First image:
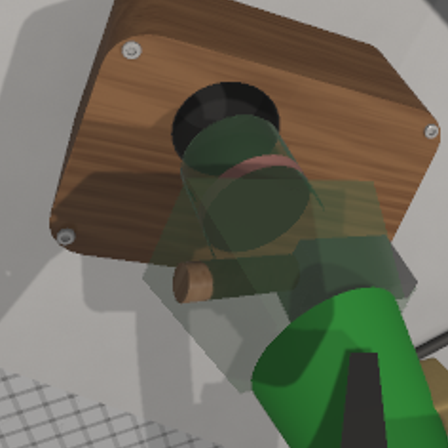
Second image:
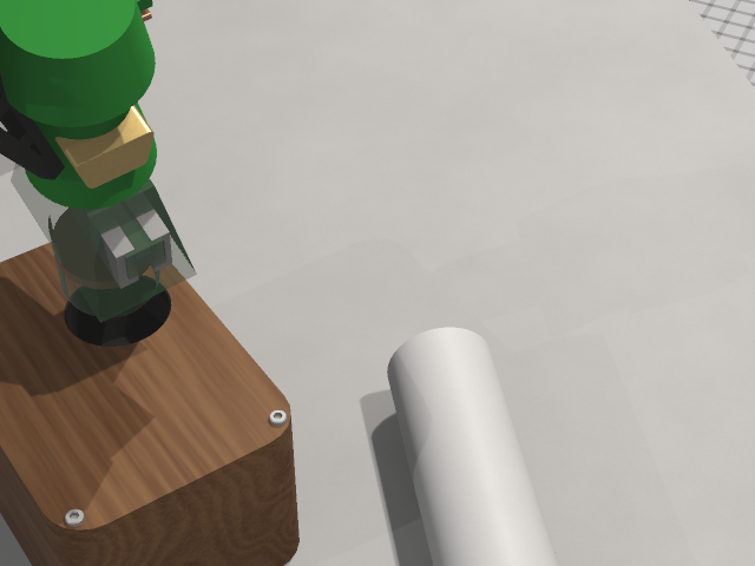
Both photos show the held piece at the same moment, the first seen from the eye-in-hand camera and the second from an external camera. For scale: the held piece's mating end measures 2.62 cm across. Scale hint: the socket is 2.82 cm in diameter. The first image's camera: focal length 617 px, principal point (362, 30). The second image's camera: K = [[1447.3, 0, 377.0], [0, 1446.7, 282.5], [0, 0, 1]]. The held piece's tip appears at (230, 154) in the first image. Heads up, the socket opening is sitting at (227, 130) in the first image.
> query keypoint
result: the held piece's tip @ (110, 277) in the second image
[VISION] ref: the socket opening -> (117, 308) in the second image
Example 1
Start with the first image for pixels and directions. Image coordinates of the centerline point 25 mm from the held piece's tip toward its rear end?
(267, 226)
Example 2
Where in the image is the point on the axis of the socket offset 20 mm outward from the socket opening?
(235, 171)
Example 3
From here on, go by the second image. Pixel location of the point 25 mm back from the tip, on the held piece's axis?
(102, 226)
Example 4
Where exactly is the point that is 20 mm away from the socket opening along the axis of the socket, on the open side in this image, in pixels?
(108, 254)
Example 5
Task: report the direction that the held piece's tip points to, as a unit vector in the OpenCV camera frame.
[-0.07, 0.51, 0.86]
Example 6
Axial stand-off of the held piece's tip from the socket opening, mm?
11.8 mm
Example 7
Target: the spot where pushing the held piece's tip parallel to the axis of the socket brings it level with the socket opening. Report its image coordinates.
(116, 308)
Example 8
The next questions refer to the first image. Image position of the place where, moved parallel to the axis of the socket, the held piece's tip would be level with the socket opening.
(226, 131)
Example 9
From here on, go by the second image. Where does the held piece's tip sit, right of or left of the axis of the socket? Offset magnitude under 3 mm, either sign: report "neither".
neither
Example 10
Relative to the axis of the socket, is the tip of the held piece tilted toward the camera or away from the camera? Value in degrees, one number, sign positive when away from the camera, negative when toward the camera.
17
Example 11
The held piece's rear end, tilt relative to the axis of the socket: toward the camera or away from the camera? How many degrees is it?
17 deg toward
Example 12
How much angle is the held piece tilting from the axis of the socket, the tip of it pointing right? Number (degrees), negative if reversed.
0
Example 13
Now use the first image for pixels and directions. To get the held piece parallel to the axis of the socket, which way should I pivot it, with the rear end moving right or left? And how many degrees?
11 deg left
